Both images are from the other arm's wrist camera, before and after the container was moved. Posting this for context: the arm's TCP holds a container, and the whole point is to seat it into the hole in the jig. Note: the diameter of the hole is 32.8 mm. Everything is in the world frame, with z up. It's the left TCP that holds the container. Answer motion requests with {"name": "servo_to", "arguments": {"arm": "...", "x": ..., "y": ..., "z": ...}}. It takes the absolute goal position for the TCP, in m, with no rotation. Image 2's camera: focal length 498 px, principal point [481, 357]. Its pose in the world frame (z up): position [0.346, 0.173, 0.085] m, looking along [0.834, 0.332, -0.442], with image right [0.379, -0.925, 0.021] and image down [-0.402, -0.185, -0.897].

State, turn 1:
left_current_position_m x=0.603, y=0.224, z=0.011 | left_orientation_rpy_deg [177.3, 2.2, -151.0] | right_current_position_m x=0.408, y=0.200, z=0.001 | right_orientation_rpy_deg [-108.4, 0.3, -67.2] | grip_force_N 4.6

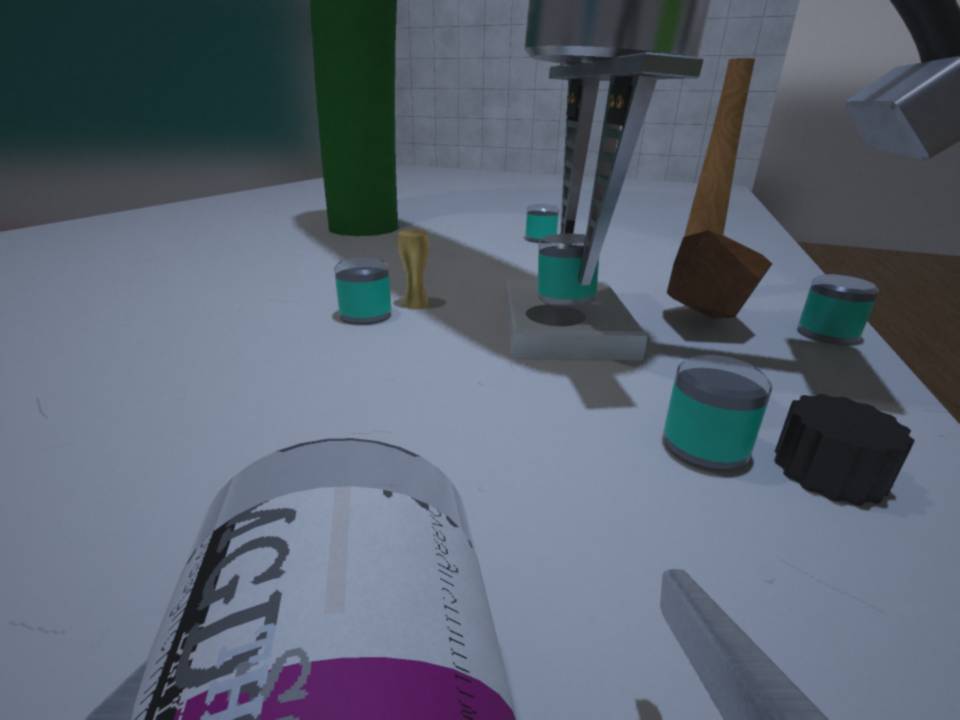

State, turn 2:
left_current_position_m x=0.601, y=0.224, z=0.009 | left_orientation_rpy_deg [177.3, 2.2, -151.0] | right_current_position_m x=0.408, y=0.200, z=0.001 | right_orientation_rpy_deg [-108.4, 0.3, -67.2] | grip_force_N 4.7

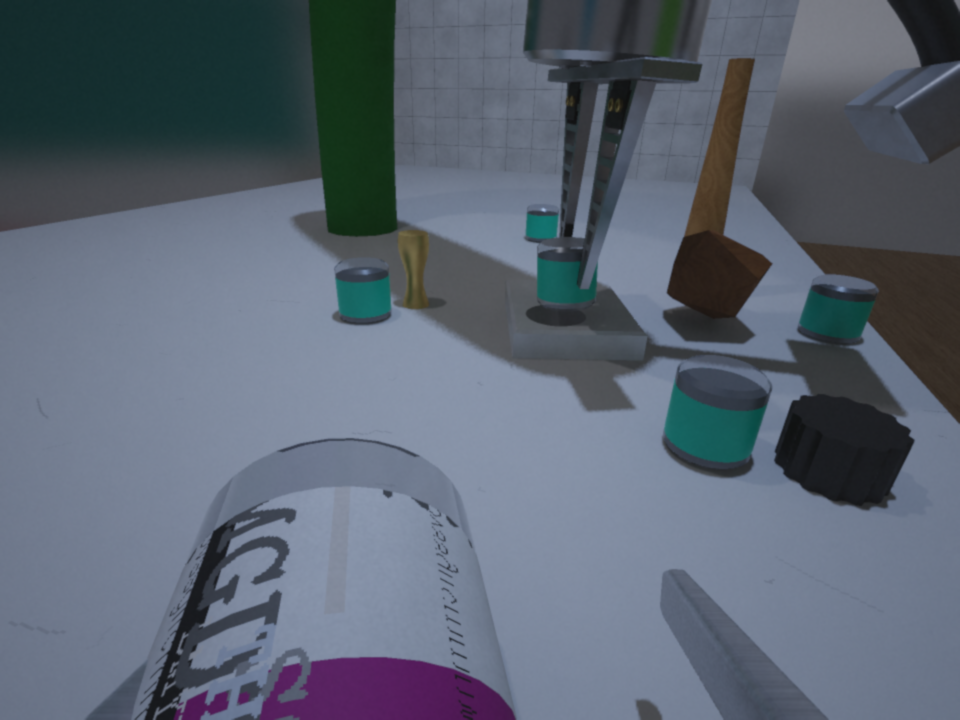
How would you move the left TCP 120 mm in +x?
{"name": "servo_to", "arguments": {"arm": "left", "x": 0.721, "y": 0.224, "z": 0.009}}
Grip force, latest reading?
4.7 N
